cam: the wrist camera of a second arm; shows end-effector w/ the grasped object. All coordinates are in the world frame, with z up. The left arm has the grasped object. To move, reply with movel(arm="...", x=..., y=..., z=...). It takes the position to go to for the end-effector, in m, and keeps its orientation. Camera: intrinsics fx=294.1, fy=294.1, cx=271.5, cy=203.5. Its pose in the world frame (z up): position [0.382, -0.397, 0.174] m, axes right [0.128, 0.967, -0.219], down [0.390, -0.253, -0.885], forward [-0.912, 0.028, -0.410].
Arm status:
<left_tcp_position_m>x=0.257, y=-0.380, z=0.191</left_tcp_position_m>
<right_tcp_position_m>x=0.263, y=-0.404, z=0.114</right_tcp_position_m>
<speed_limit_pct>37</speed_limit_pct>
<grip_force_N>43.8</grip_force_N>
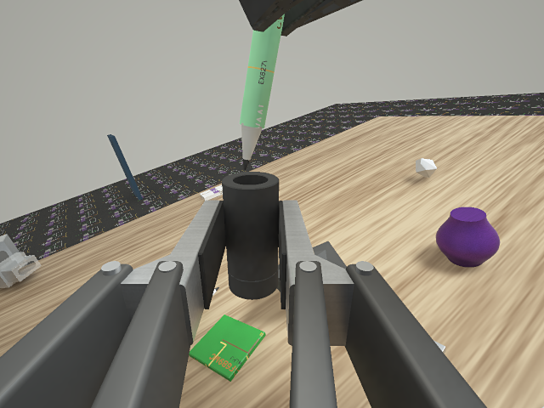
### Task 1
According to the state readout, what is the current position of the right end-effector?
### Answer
x=0.263, y=-0.404, z=0.114

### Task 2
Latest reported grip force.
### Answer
43.8 N
